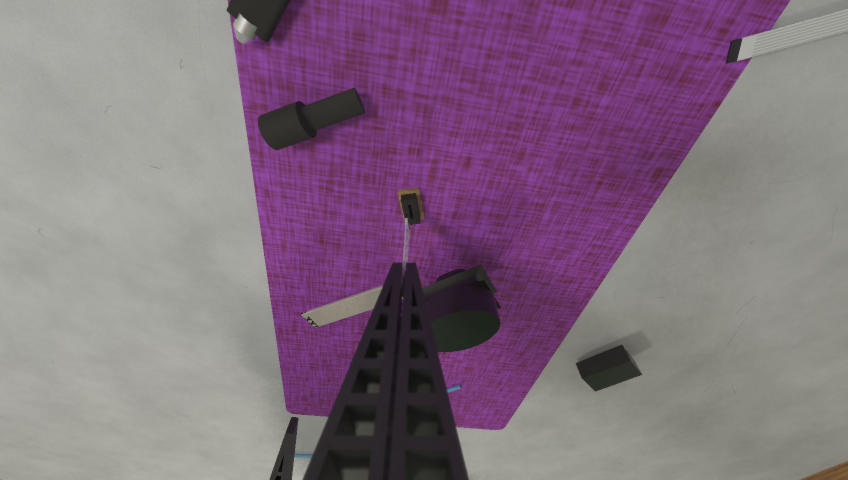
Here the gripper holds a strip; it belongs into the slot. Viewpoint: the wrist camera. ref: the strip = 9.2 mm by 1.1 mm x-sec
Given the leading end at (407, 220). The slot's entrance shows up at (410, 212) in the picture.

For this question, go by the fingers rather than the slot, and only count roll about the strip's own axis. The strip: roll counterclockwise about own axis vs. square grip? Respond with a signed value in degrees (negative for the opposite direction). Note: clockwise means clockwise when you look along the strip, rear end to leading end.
6

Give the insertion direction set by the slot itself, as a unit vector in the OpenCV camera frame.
[0.00, -0.60, 0.80]

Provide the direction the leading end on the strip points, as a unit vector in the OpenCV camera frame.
[0.00, -0.61, 0.79]

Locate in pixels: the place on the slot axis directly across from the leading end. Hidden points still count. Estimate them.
(410, 222)

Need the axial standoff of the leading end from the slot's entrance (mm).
10

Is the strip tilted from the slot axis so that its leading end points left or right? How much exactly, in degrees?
0°

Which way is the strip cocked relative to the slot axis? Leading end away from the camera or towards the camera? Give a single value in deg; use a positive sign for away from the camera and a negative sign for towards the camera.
-1

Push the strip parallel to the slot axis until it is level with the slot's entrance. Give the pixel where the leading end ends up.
(408, 211)
